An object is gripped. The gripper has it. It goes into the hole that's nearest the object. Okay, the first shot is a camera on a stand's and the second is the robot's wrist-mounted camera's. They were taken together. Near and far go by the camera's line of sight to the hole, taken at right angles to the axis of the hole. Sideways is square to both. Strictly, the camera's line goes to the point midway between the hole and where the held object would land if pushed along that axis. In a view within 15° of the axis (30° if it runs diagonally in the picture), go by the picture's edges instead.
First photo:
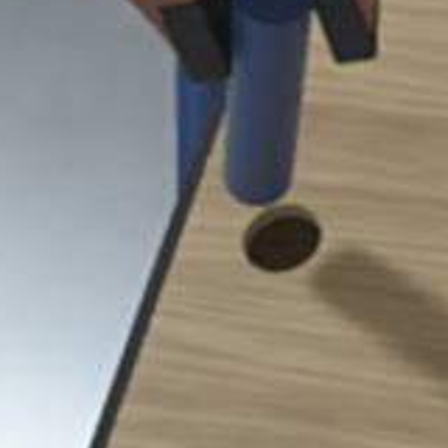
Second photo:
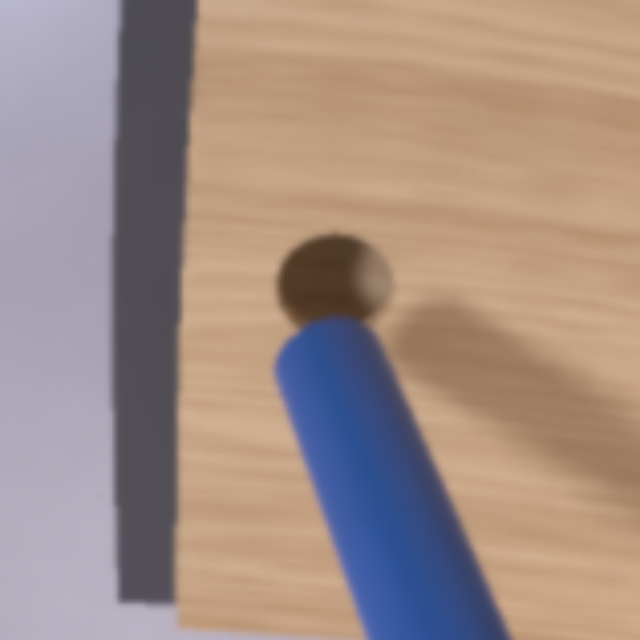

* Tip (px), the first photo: (257, 174)
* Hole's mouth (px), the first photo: (282, 238)
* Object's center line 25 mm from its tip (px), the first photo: (262, 124)
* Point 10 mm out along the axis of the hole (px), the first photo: (270, 206)
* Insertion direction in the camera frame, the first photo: [0.11, 0.63, 0.77]
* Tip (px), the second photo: (328, 362)
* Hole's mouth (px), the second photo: (334, 287)
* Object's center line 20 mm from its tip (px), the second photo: (379, 489)
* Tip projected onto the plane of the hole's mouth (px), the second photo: (336, 289)
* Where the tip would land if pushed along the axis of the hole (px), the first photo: (282, 239)

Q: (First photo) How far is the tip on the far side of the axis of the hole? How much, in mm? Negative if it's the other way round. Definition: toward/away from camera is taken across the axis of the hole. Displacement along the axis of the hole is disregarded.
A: 0

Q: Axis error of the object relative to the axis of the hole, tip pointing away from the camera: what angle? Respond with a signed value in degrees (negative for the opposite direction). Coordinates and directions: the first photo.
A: +20

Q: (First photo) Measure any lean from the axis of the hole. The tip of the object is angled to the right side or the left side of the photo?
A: It is angled to the left side.

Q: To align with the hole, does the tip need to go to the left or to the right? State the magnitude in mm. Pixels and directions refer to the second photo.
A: 0 mm
